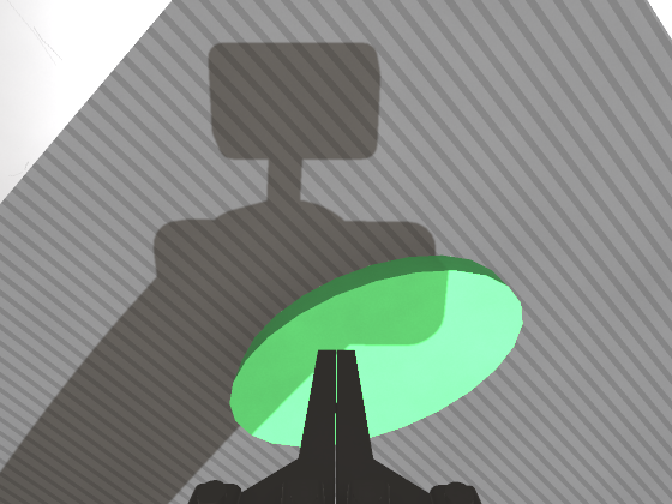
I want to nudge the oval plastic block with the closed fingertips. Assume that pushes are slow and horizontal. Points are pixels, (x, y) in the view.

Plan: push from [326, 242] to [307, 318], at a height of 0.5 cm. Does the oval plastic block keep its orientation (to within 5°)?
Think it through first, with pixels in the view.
In the view, it goes mostly down.
The center of mass is at [369, 352]. Projected to the push's height, it's at [368, 346].
The push's line passes left of the center of mass.
Pushing down, left of the center of mass, turns it counterclockwise.
Answer: No
